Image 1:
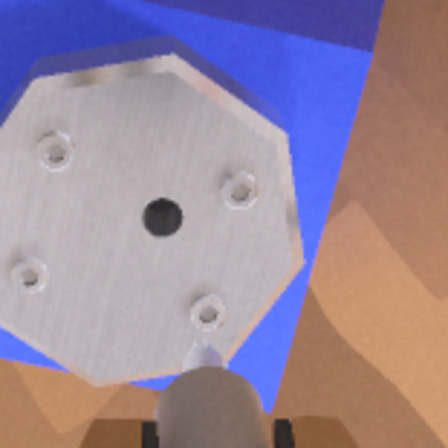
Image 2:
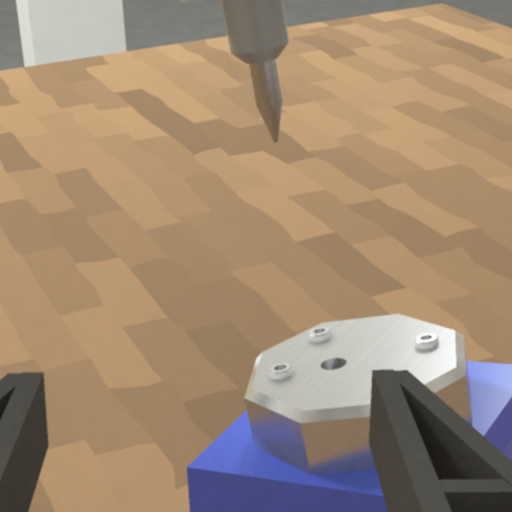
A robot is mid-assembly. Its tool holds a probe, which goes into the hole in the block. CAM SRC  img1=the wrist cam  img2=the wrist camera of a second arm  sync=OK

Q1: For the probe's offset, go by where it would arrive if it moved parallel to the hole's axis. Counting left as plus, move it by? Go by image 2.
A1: -3 mm
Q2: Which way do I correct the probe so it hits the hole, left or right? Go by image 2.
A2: right
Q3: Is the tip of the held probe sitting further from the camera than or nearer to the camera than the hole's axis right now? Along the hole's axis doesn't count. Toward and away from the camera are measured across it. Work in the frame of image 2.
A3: Nearer
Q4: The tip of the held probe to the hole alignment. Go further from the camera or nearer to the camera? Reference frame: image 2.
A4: Further
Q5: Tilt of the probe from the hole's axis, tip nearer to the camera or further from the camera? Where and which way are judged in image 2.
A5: Nearer
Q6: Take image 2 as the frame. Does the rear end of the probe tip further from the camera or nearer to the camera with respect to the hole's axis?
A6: Further
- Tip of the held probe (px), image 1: (200, 340)
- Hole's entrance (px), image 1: (162, 218)
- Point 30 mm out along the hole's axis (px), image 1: (170, 312)
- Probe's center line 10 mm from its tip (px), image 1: (205, 387)
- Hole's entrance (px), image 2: (333, 363)
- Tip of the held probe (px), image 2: (276, 142)
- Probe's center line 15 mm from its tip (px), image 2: (260, 50)
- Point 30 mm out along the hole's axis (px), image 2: (305, 206)
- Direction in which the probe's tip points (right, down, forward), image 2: [0.18, 0.91, 0.37]
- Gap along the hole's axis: 42 mm
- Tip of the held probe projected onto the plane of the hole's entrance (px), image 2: (317, 369)
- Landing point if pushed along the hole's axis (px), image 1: (183, 202)
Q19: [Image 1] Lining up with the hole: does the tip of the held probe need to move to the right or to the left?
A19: Left
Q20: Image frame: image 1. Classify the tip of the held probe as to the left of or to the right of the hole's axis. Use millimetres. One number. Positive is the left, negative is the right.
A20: -3
